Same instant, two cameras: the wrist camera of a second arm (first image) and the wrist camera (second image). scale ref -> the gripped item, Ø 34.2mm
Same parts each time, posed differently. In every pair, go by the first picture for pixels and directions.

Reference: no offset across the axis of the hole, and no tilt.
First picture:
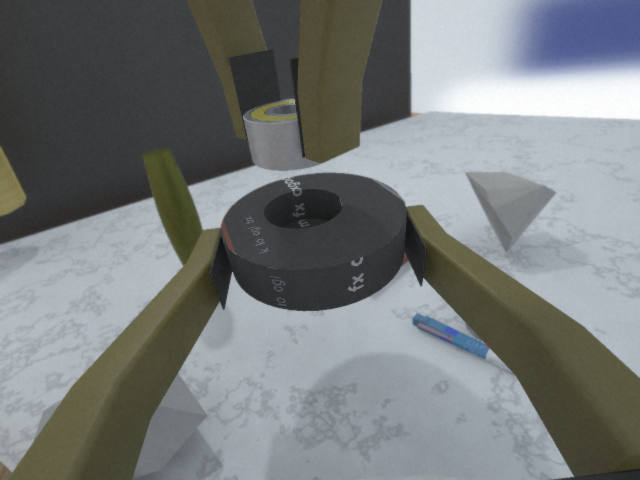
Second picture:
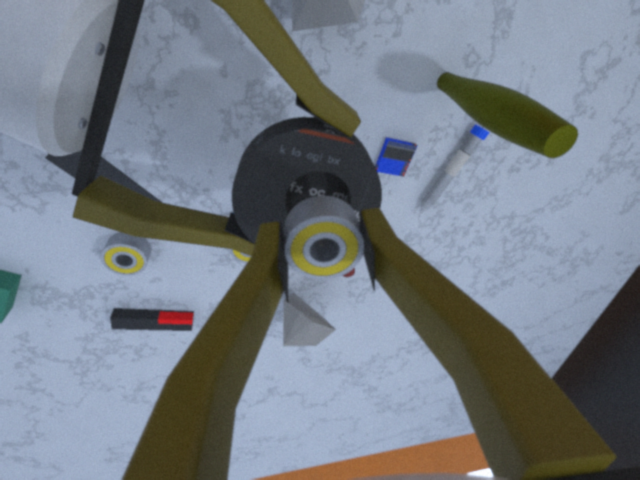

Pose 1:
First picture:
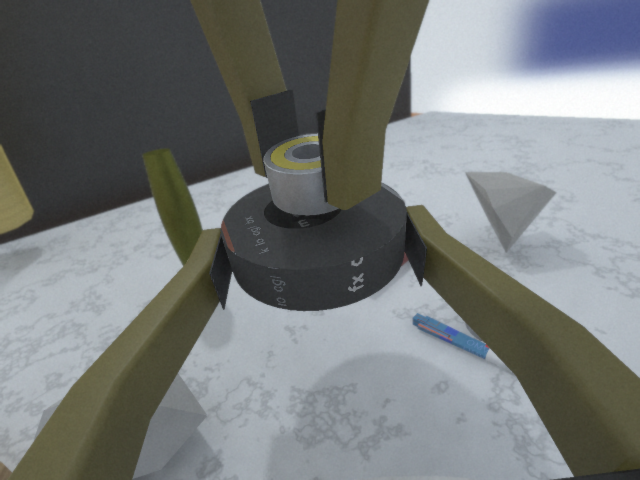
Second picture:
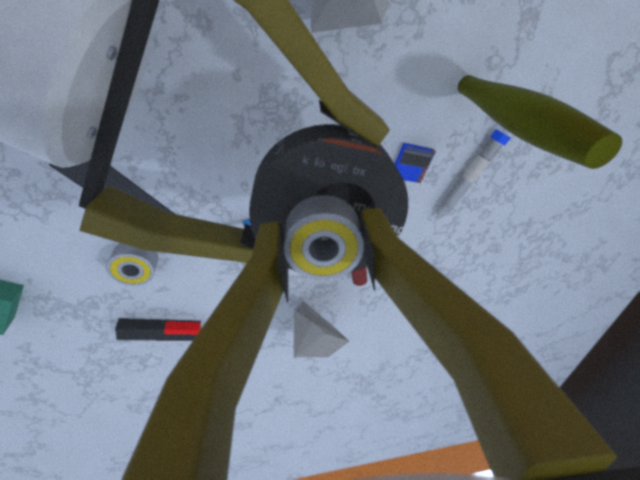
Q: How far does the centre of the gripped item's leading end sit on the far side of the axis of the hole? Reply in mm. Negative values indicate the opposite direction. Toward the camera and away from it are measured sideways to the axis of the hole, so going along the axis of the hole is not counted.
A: -8.0

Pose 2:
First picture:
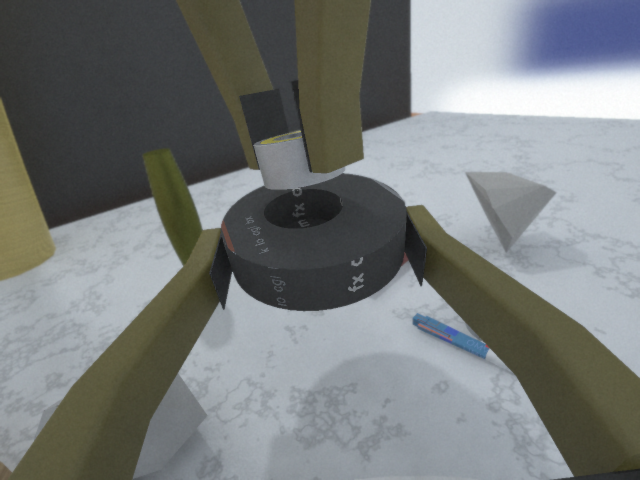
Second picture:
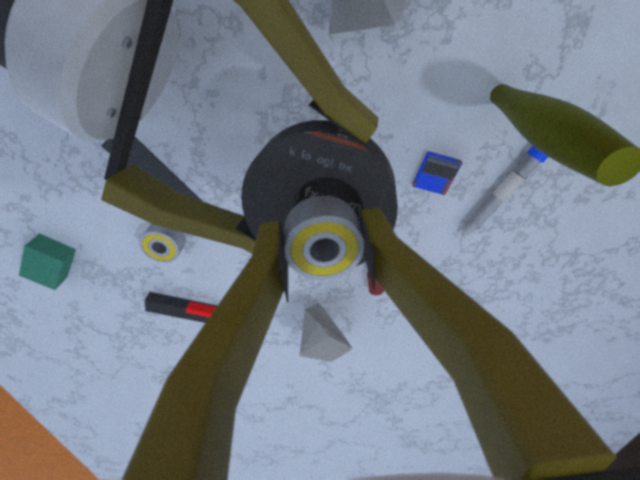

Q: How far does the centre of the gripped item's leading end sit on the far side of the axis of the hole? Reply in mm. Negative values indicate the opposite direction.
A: 0.1
